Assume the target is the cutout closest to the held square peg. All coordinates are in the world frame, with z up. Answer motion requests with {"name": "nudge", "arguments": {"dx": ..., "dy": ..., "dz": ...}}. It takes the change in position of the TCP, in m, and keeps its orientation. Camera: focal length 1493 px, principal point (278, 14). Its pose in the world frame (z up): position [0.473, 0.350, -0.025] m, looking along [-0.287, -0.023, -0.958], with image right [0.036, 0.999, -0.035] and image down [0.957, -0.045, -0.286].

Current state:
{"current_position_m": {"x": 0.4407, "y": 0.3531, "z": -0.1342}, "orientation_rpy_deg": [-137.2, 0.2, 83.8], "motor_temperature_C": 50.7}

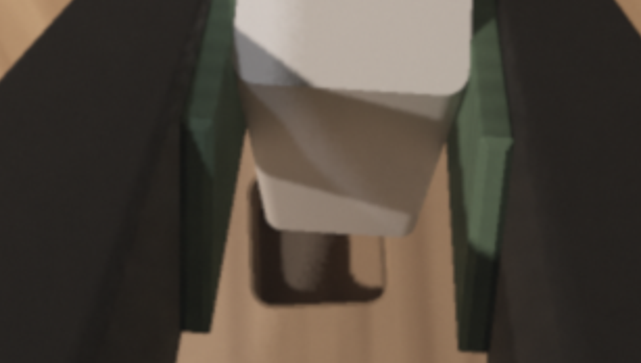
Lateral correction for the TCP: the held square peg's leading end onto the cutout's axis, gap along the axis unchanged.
{"name": "nudge", "arguments": {"dx": 0.0014, "dy": -0.0031, "dz": 0.0000}}
